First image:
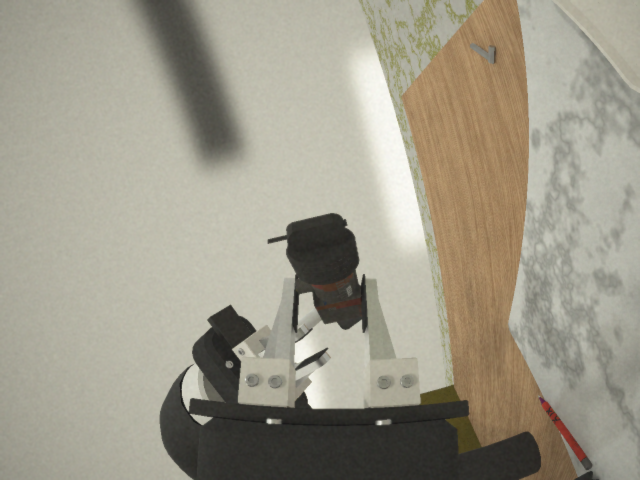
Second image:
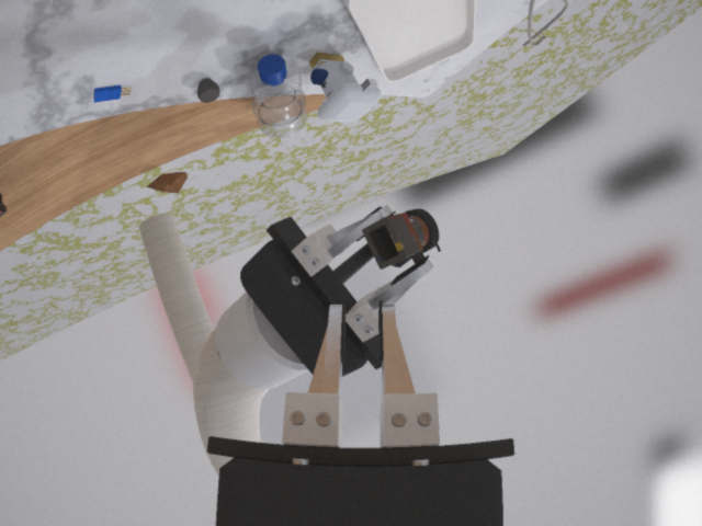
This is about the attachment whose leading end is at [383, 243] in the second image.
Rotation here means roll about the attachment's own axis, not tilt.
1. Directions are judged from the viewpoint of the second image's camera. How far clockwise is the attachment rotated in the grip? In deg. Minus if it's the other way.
9
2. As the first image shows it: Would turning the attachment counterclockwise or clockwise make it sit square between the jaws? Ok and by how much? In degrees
9° clockwise
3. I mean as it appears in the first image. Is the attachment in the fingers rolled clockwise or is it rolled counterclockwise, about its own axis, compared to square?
Counterclockwise
